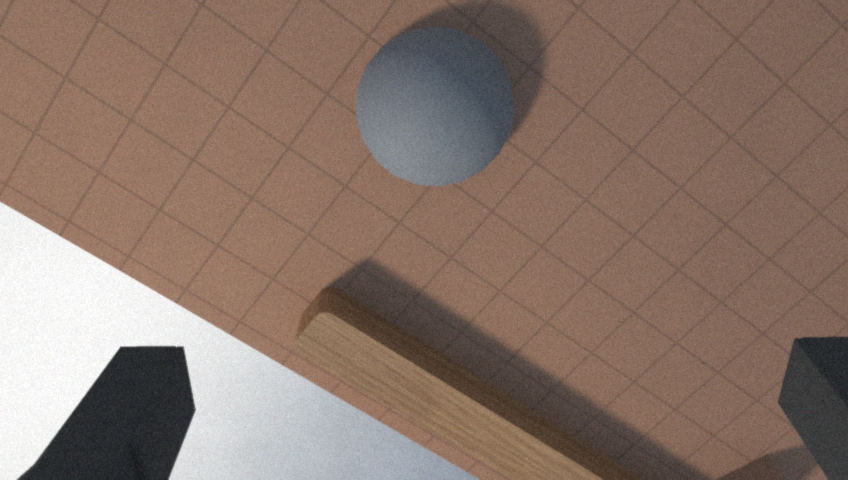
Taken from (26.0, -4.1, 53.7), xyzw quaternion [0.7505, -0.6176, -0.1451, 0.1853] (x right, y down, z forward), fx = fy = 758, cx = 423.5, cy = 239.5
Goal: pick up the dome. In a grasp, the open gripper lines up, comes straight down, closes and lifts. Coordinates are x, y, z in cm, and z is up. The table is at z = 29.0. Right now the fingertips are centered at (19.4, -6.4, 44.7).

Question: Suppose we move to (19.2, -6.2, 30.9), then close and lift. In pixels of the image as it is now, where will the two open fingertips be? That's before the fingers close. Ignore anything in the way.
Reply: (299, 106) and (583, 103)

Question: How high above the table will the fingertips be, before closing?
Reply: 1.9 cm

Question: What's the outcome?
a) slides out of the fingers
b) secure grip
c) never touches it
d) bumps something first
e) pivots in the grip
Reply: a

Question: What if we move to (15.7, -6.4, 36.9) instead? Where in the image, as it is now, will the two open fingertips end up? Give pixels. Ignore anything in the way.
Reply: (260, 307) and (597, 303)

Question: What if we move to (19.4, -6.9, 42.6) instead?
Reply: (246, 309) and (756, 302)
